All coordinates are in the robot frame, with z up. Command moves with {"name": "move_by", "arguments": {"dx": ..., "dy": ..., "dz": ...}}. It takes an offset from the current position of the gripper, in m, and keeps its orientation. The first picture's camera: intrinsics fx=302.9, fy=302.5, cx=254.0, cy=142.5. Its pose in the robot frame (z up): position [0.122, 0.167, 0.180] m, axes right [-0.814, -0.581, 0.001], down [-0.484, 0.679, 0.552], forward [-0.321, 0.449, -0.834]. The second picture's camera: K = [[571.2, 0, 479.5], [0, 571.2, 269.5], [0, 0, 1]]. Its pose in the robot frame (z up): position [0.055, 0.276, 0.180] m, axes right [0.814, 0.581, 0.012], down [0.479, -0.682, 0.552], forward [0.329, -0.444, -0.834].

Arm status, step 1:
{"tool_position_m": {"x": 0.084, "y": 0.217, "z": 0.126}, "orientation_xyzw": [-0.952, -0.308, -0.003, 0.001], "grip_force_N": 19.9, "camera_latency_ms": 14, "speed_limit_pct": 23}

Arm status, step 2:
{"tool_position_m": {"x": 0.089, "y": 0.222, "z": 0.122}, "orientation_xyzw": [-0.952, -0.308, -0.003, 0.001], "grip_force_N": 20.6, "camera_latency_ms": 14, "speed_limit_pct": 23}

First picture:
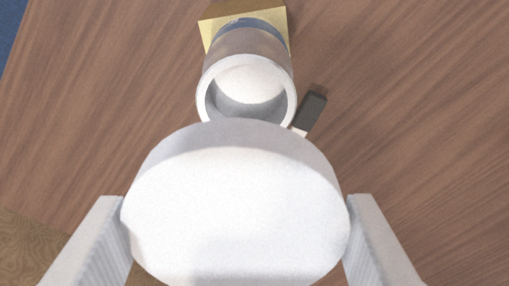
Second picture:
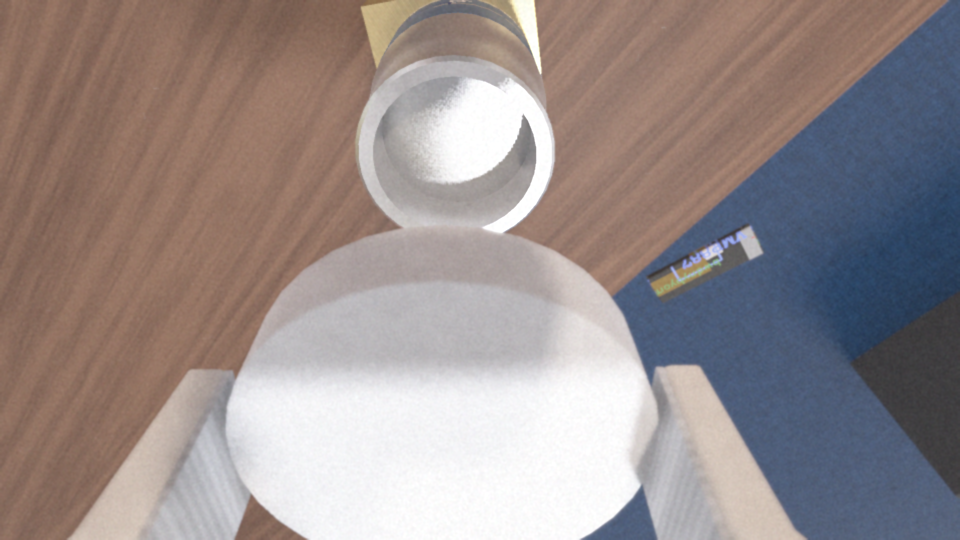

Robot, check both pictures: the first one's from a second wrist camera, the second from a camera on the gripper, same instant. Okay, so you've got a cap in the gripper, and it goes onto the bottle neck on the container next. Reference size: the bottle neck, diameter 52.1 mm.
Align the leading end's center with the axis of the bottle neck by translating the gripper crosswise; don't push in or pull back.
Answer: {"name": "move_by", "arguments": {"dx": -0.004, "dy": 0.004, "dz": 0.000}}

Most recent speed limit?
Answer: 23%

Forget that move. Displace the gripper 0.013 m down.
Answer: {"name": "move_by", "arguments": {"dx": 0.000, "dy": 0.000, "dz": -0.013}}

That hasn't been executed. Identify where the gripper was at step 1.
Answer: {"x": 0.084, "y": 0.217, "z": 0.126}
